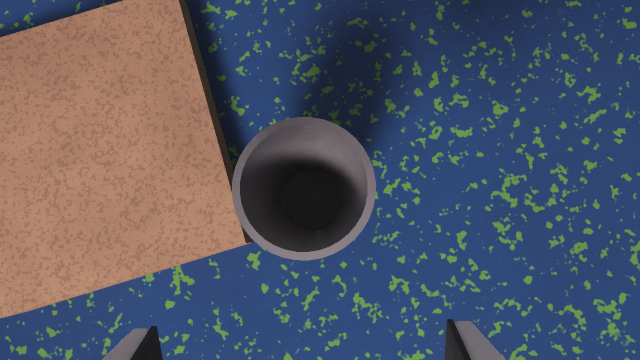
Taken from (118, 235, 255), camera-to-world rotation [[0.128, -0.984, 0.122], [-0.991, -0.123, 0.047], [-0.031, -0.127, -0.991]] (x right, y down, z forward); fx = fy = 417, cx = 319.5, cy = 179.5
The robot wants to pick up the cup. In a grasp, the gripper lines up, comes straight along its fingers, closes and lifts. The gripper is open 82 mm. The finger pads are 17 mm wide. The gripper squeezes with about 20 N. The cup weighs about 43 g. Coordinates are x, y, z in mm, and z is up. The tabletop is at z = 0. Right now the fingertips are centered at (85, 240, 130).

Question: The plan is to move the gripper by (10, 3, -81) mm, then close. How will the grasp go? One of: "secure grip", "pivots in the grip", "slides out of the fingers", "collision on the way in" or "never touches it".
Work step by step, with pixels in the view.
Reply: Open fingertips: (227, 281) and (397, 277)
Their height above the table: 49 mm
Way in: clear.
Between the pads: nothing. They close 6 mm to the side of it.
Answer: never touches it

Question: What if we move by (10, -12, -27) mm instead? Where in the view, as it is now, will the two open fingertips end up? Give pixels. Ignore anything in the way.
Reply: (229, 303) and (461, 297)

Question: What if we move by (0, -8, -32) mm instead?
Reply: (217, 328) and (442, 323)

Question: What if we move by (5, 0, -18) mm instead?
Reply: (185, 319) and (431, 314)
